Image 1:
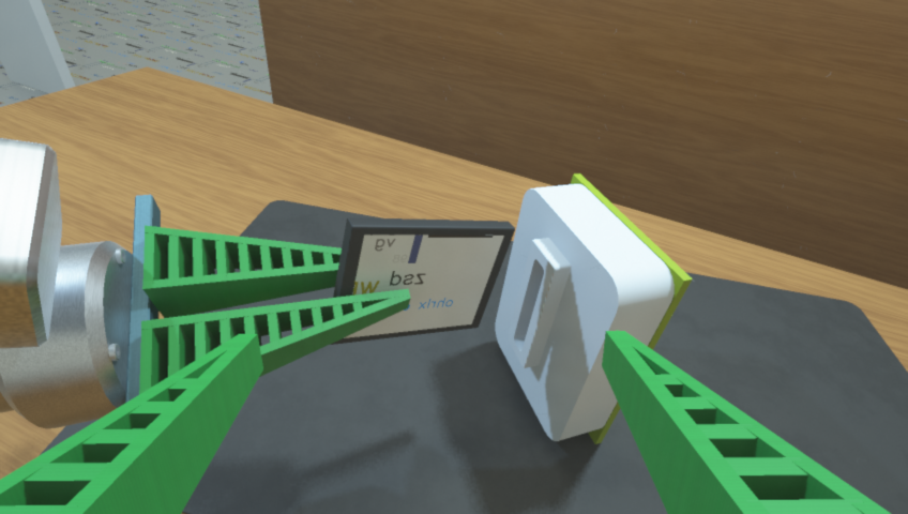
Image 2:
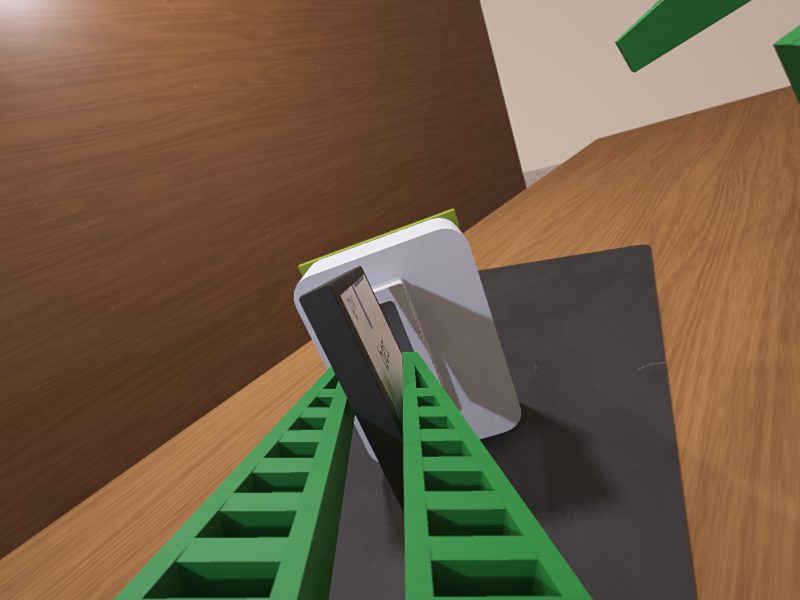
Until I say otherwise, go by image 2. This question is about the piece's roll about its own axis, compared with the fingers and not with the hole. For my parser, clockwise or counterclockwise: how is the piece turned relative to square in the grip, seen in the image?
counterclockwise

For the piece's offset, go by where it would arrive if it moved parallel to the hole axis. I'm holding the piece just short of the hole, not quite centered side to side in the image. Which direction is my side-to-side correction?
Rightward.

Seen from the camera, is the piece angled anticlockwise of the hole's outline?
Yes

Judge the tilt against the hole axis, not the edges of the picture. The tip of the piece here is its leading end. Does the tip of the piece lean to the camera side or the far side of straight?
It leans to the far side, by 13°.

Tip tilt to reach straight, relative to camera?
13° toward the camera.

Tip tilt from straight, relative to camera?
13° away from the camera.

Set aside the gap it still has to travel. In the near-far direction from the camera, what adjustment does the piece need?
Move it farther from the camera.

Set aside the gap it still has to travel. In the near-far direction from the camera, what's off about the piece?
It's too near the camera.

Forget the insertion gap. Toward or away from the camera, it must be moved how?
Away from the camera
